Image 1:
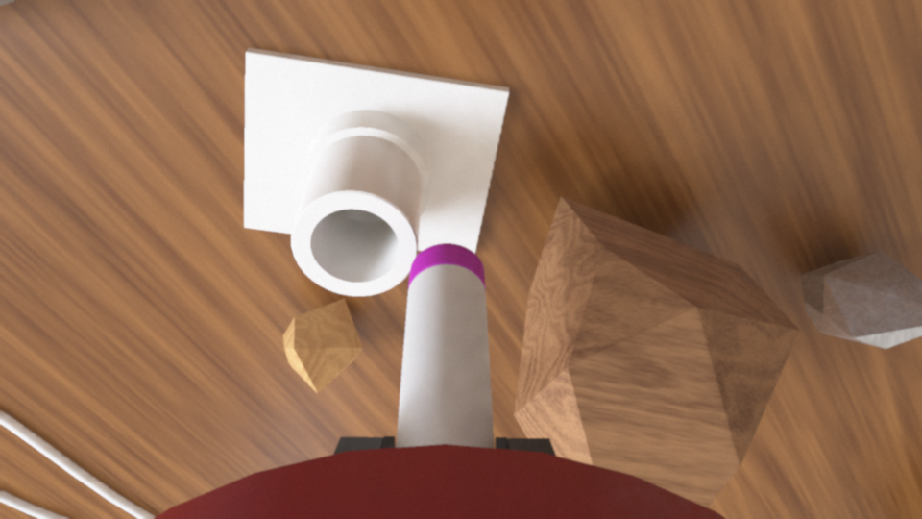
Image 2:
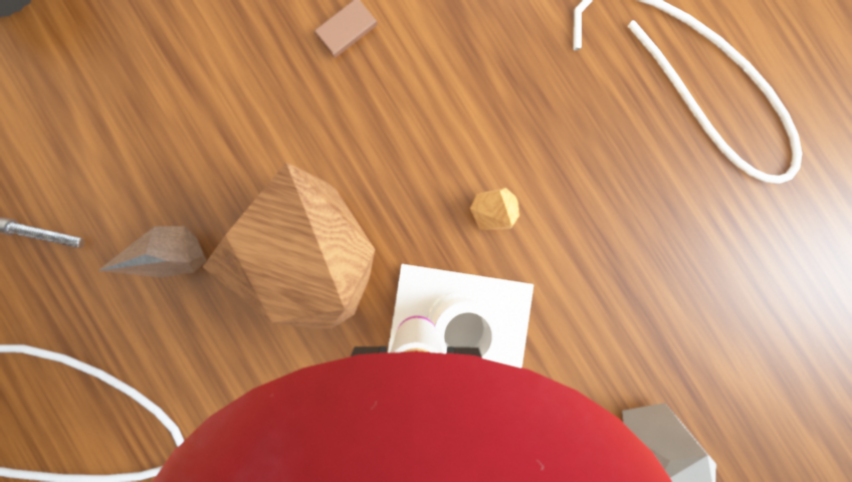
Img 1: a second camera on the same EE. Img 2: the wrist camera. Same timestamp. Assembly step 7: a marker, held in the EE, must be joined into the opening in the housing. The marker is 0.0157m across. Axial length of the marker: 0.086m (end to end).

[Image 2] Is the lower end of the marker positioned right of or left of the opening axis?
Left
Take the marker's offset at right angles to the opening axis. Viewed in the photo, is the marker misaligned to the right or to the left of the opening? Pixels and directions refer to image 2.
Left
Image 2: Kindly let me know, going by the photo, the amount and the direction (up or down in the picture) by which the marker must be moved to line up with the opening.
Down, 1.2 mm
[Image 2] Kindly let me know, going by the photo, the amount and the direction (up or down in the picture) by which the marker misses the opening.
Up, 1.2 mm
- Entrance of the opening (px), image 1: (354, 246)
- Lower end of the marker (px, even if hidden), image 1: (447, 271)
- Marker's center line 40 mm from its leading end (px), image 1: (445, 409)
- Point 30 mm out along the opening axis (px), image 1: (338, 336)
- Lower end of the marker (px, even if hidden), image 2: (416, 336)
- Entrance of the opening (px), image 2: (468, 336)
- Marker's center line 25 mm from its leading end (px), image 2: (416, 348)
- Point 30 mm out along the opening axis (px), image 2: (478, 350)
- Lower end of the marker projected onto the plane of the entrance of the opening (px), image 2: (416, 333)
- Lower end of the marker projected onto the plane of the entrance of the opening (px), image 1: (447, 251)
